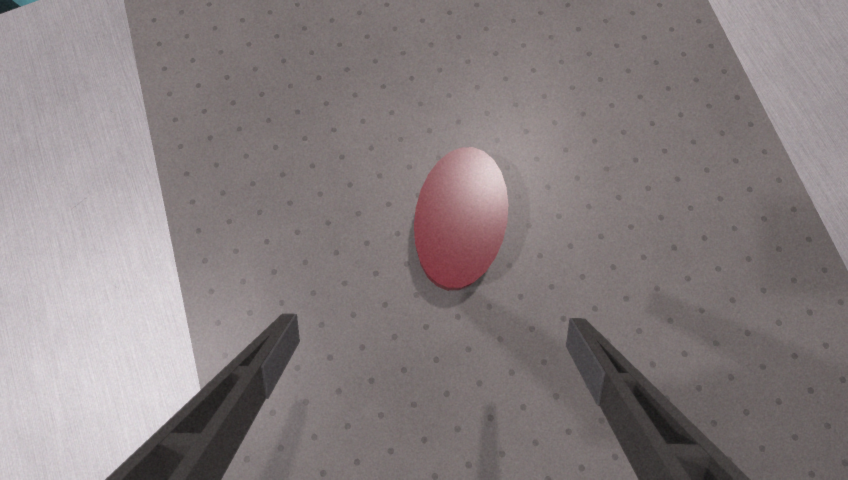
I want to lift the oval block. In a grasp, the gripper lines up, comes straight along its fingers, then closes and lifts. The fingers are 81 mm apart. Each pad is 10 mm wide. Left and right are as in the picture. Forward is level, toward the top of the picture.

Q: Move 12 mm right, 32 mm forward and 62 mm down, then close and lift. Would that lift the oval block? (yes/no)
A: no

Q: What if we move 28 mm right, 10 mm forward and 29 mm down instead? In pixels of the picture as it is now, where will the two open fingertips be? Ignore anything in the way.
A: (397, 300) and (615, 303)

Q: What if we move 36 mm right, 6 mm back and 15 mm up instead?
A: (415, 352) and (726, 357)
